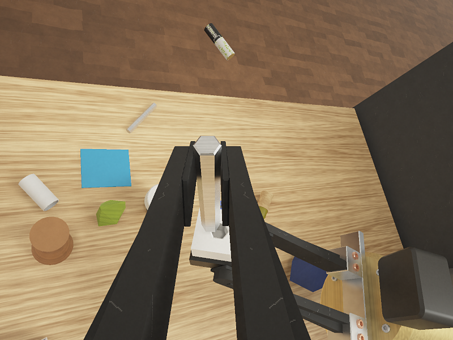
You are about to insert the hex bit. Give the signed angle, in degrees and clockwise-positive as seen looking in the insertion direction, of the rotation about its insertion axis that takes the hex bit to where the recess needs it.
+9°
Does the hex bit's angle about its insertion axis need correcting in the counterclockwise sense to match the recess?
No.
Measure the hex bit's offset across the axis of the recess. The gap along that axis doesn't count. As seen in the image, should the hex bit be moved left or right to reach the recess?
Right
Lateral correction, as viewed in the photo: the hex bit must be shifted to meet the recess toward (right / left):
Right
